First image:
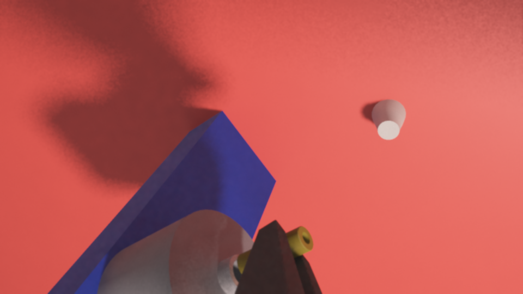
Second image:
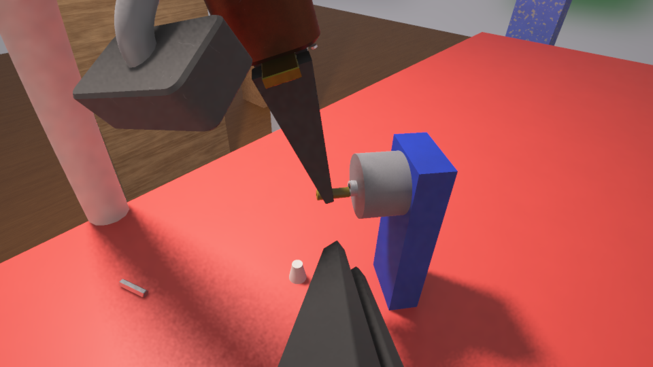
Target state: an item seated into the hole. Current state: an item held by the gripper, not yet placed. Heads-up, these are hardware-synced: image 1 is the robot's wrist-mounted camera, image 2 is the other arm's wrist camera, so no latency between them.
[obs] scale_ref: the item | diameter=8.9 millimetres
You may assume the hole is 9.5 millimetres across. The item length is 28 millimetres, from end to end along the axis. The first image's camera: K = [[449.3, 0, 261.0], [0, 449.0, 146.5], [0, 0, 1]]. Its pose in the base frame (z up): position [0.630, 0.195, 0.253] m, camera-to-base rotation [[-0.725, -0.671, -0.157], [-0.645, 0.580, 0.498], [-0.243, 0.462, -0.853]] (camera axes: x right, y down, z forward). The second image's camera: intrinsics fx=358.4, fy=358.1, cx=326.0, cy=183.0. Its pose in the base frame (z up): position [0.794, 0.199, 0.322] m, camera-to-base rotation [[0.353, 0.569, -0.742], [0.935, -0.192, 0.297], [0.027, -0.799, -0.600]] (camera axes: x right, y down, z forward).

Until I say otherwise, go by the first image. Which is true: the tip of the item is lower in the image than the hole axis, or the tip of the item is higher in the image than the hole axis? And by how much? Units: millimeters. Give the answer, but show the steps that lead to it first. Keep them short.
Tip at (245, 265), hole at (241, 272)
Gap along the axis ≈ 0.3 mm
Pushed straight in, it lands at (244, 265)
Its miss has a component of 5.3 px toward the top of the picture
Scale that way ≈ 2.84 px/mm
Offset = 5.3 / 2.84 = 1.9 mm
So: higher, 1.9 mm
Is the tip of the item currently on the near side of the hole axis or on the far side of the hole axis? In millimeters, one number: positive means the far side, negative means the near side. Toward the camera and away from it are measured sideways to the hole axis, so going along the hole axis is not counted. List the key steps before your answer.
The first image: tip at (245, 265), hole at (241, 272)
The second image: tip at (348, 192), hole at (349, 188)
Let g be the gap along the axis, d the offset away from the first image's camera, and s the offset downward in the first image
s ≈ -1.9 mm
In the first image it looks 2.0 mm out along the axis: 0.81 g + 0.59 d = 2.0
In the second image it looks 0.7 mm out along the axis: 0.98 g + 0.19 d + 0.07 s = 0.7
Solving: g = 0.3 mm, d = 3.0 mm
So: 3.0
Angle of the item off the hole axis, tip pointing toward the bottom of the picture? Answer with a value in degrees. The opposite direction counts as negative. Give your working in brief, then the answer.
Tip at (245, 265)
20 mm back along its center line: (288, 245)
If it were straight, that would be at (289, 247)
The difference has a component of 1.4 px toward the top of the picture
At about 2.97 px/mm, that's 1.4 / 2.97 = 0.5 mm
Its rear end leans asin(0.5 / 20) = 1° that way, so its tip points toward the bottom of the picture
So: 1
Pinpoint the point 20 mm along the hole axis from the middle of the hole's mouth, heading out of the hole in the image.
(286, 254)
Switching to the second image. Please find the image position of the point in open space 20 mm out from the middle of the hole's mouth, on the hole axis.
(325, 190)
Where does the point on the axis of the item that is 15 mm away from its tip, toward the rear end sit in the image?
(331, 193)
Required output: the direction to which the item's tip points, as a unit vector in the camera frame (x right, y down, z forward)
[0.98, -0.10, 0.16]
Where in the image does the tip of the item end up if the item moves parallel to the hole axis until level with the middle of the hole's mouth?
(348, 192)
